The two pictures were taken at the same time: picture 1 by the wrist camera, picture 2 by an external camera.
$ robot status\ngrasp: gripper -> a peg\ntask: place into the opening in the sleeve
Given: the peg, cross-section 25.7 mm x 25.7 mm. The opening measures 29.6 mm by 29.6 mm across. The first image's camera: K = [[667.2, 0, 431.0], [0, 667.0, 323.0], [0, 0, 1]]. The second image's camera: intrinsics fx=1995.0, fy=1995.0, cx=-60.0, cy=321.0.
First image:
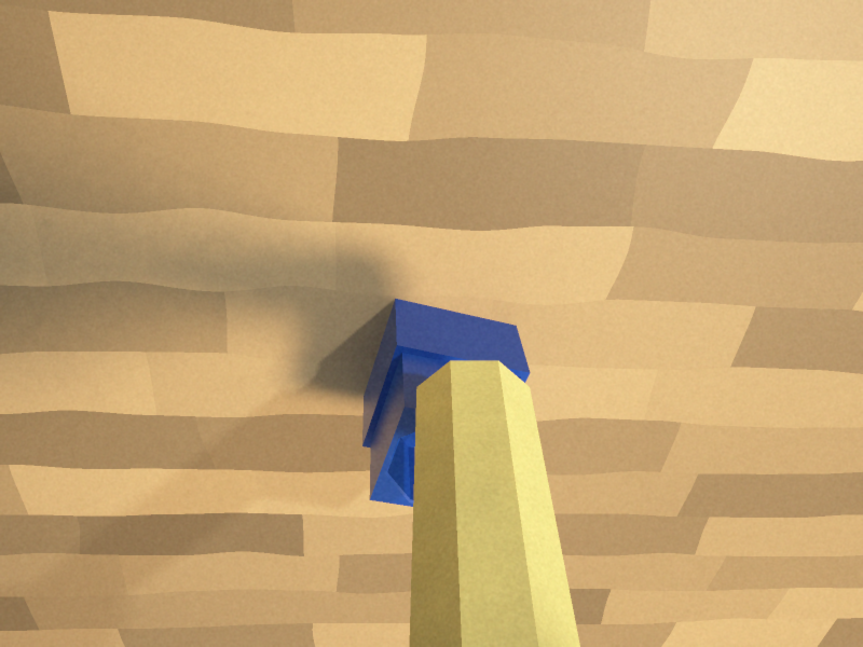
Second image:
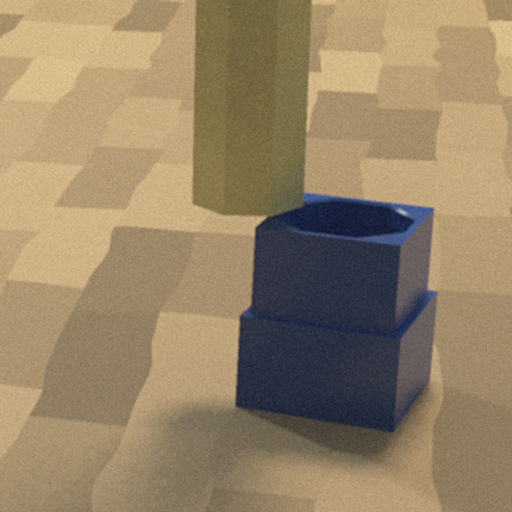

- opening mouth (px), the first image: [450, 466]
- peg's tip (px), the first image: [472, 405]
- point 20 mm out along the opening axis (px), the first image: [457, 531]
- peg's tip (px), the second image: [247, 197]
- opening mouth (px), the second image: [346, 217]
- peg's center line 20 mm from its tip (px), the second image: [250, 115]
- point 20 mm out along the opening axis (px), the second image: [351, 133]
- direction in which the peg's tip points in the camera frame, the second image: [0.03, 0.92, 0.39]
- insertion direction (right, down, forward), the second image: [0.00, 0.94, 0.33]
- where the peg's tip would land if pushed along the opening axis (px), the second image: [247, 208]
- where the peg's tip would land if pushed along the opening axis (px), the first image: [471, 397]
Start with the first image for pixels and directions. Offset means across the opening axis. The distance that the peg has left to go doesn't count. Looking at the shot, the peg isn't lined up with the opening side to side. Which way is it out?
Right
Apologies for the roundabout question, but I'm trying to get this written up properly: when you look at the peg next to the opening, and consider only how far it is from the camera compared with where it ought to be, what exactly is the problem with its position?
It's too close to the camera
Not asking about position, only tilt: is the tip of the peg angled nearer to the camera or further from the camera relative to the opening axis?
further
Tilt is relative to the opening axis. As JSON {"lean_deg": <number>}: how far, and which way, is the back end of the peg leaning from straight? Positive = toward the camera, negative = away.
{"lean_deg": 2}
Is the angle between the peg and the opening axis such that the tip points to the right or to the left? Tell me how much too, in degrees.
right, 3°
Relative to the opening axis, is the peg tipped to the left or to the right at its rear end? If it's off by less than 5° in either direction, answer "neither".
neither
